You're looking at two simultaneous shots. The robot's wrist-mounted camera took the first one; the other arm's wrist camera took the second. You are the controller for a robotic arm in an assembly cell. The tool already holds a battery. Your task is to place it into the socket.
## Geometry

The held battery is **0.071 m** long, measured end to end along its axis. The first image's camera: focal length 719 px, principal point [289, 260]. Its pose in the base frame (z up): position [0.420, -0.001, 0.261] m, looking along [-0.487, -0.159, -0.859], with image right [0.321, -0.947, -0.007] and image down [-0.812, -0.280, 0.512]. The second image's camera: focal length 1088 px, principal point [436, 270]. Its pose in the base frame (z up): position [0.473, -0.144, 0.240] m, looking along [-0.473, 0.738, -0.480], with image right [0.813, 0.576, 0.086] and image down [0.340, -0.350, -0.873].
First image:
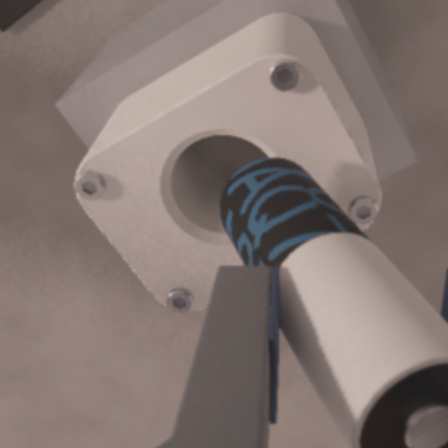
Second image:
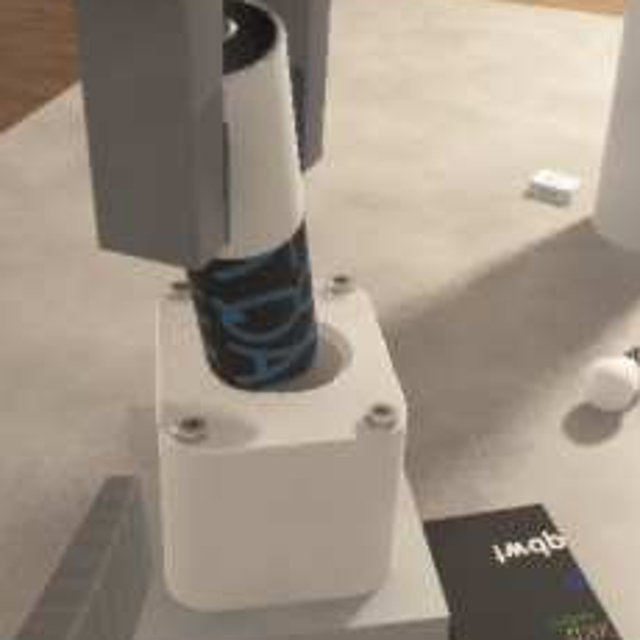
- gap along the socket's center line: 6.7 mm
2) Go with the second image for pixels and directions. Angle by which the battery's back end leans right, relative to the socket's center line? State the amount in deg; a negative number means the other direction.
-6
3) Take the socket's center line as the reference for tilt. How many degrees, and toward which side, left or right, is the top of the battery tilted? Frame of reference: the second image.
6 degrees, left
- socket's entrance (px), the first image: [224, 190]
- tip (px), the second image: [262, 348]
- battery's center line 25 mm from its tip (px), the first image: [308, 260]
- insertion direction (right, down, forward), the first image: [0.01, -0.51, 0.86]
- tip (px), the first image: [268, 204]
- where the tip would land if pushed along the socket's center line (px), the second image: [262, 377]
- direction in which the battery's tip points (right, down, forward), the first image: [-0.32, -0.47, 0.83]
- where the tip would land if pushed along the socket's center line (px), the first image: [269, 190]
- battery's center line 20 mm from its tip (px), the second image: [250, 276]
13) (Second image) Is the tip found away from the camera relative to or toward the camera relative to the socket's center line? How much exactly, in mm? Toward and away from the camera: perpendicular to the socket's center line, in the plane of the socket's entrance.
toward, 8.8 mm
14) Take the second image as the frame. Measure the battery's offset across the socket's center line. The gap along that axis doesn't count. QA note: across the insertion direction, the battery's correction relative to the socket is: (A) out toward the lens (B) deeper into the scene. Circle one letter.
B
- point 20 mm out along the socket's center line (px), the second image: [284, 263]
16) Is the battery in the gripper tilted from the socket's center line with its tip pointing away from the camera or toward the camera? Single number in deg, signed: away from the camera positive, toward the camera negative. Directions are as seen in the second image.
18
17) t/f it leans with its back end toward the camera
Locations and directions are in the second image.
true
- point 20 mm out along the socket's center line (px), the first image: [215, 234]
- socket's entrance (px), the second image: [282, 352]
